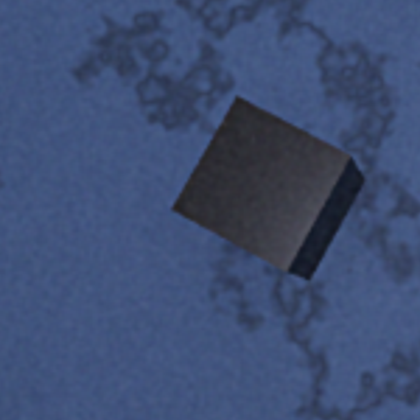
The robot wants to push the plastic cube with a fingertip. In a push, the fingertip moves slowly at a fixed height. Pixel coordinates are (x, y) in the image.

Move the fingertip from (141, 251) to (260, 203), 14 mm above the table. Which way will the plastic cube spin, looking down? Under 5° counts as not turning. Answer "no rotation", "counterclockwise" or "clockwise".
clockwise
